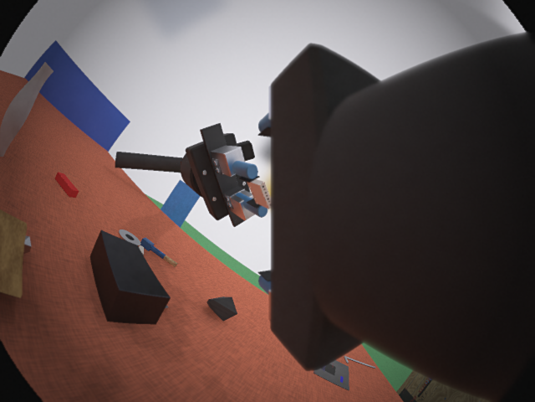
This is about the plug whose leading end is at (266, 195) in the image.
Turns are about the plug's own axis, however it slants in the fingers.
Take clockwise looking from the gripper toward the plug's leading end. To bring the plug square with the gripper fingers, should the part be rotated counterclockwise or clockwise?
Counterclockwise
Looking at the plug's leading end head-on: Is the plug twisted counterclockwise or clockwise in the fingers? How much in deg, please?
6 deg counterclockwise
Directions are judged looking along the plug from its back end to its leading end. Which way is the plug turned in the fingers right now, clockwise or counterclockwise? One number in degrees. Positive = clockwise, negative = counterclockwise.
6
